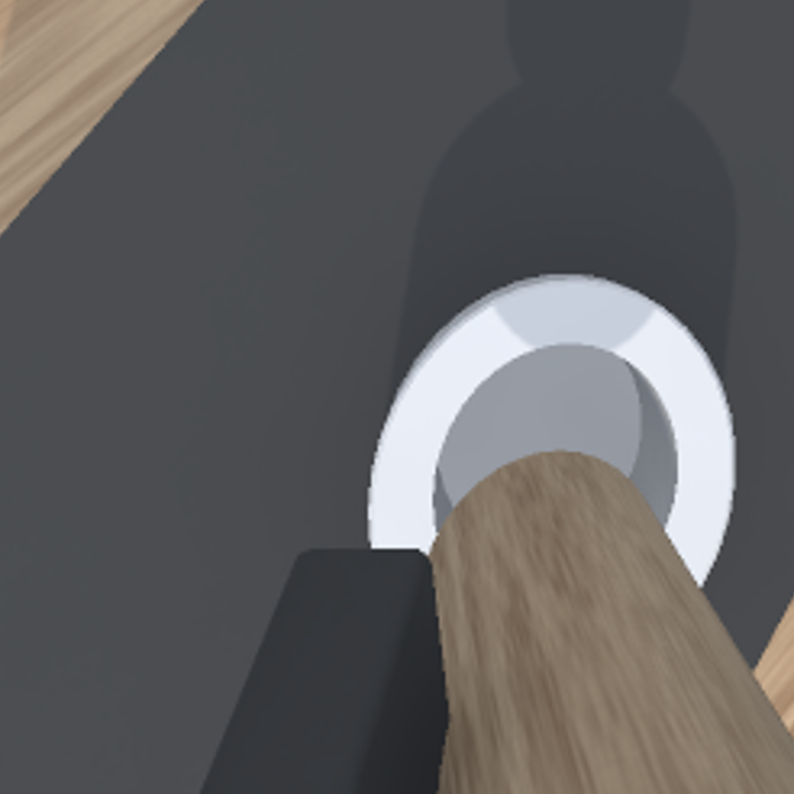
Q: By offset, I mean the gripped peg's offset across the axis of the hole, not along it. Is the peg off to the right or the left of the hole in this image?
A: The left
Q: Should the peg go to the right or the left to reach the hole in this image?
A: The right
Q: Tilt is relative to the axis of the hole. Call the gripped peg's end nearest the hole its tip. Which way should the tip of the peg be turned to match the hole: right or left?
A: Right
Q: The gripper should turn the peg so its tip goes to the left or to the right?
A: So the tip goes to the right.
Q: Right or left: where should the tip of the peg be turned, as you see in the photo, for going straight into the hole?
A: right
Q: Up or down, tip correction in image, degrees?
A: Down 6°
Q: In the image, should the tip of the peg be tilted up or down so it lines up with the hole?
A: down
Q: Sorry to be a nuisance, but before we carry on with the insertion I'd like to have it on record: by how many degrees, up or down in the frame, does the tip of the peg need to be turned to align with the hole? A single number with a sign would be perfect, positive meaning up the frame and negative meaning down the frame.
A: -6°
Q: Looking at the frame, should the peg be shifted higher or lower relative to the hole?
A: Higher
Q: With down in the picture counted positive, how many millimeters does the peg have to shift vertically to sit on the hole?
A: -5.2 mm
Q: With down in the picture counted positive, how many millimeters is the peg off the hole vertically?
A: 5.2 mm
